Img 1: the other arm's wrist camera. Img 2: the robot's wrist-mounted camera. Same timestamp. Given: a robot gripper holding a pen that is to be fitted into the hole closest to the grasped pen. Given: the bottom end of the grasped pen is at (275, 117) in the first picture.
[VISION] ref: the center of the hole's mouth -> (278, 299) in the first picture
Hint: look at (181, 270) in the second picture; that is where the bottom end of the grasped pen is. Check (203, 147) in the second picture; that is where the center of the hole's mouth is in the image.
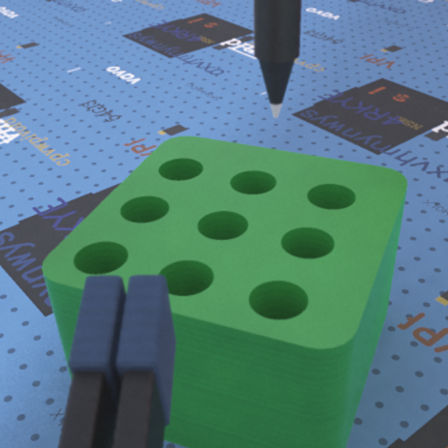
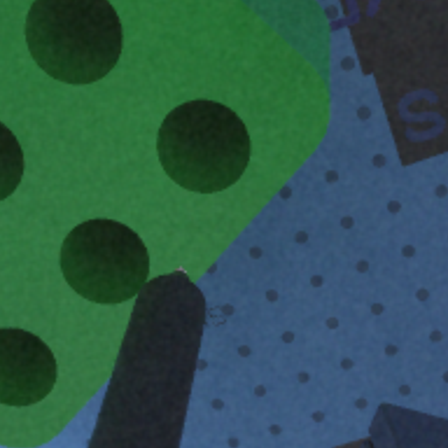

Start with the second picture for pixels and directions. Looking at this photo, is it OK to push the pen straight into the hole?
Yes. It's lined up and straight, so push it straight in.
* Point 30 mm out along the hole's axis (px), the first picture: (281, 182)
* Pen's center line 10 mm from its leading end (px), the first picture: (276, 62)
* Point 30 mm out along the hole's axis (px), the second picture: (184, 215)
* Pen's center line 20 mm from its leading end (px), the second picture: (162, 340)
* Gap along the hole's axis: 44.3 mm
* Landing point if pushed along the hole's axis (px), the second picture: (209, 159)
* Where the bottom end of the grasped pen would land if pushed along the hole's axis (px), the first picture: (272, 303)

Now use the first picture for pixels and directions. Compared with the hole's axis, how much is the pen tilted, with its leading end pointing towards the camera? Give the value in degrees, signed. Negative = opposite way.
0
